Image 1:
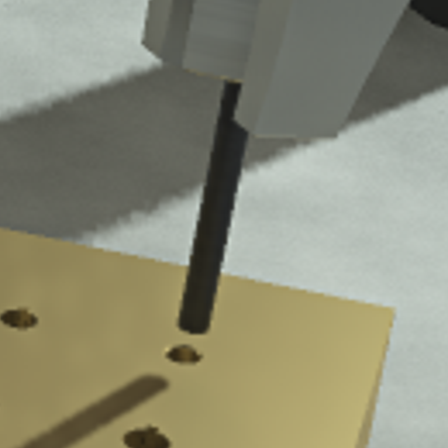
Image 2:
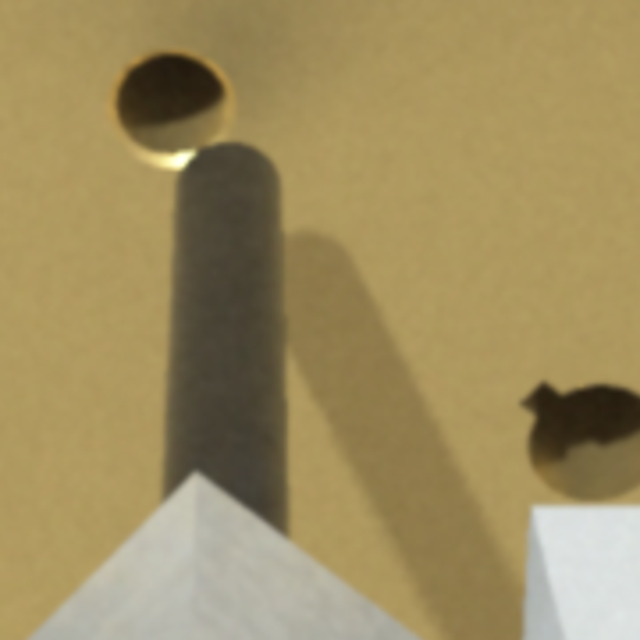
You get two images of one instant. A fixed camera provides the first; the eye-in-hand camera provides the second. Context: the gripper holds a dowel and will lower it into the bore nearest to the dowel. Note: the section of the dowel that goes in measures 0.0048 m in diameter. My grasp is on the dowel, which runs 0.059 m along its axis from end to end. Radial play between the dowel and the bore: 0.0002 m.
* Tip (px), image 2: x=228, y=191
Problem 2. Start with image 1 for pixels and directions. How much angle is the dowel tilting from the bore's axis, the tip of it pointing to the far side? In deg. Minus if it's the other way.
-0.9
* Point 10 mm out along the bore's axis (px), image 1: x=192, y=295
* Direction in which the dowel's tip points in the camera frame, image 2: [0.01, -0.57, 0.82]
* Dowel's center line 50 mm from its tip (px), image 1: x=255, y=12
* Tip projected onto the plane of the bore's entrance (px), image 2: x=229, y=126
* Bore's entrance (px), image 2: x=171, y=109
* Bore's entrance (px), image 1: x=183, y=354
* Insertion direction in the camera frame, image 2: [0.01, -0.60, 0.80]
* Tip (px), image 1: x=193, y=326
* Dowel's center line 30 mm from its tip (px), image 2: x=224, y=551
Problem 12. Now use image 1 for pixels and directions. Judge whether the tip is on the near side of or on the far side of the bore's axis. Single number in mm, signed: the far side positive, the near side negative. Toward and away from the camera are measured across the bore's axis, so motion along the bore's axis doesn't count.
-2.7
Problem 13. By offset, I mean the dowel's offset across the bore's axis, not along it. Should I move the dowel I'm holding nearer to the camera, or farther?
I should move it farther.
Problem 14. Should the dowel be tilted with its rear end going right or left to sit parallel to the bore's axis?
Left
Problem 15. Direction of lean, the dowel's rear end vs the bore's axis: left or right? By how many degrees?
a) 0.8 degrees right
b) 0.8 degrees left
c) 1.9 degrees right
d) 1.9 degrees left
c
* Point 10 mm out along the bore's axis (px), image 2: x=166, y=212
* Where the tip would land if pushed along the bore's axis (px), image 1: x=187, y=363
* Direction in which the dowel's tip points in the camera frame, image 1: [-0.10, 0.86, 0.51]
